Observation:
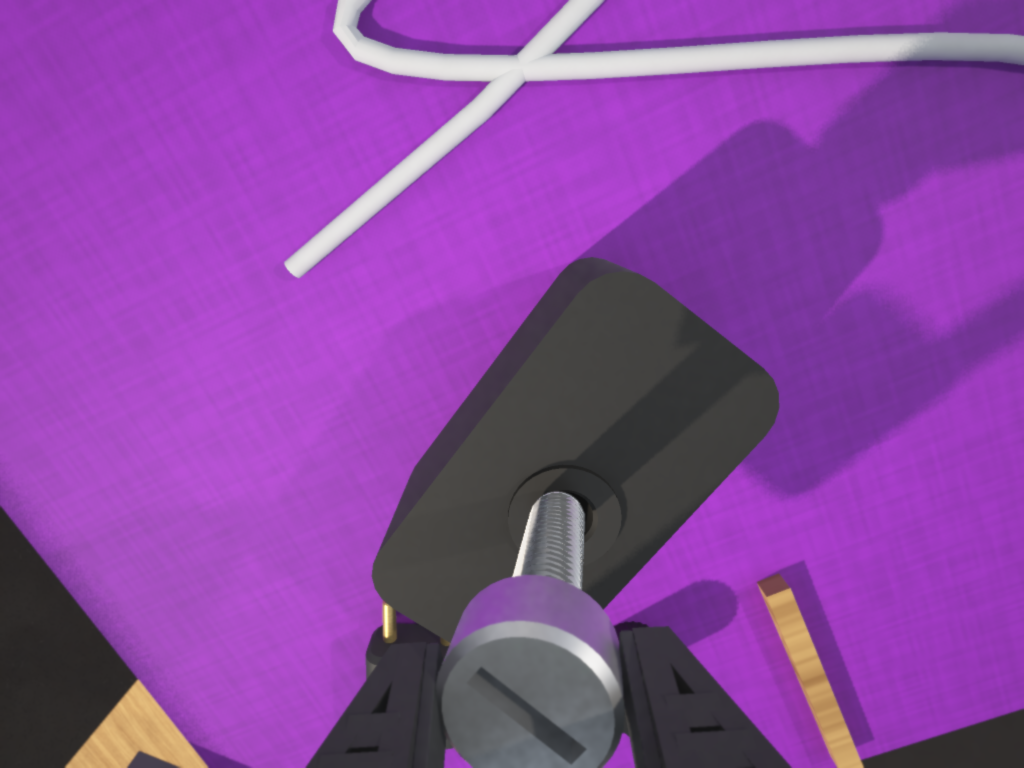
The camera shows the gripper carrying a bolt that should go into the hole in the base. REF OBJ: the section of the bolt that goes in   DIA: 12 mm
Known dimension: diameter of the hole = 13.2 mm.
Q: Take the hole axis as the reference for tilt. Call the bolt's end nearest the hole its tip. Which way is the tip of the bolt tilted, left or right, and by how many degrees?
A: Right, 6.7 degrees
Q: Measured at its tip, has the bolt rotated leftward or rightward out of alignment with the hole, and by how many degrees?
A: Rightward, 6.7°
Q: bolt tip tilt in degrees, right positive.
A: 6.7
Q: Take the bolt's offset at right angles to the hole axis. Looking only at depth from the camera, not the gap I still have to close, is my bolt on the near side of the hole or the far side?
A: It's on the near side.
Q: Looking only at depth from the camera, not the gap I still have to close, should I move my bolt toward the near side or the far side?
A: Toward the far side.
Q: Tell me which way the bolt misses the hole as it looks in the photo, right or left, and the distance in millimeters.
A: Left, 1.4 millimeters
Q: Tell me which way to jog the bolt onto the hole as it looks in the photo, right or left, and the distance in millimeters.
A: Right, 1.4 millimeters
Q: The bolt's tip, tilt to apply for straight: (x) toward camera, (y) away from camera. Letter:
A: x
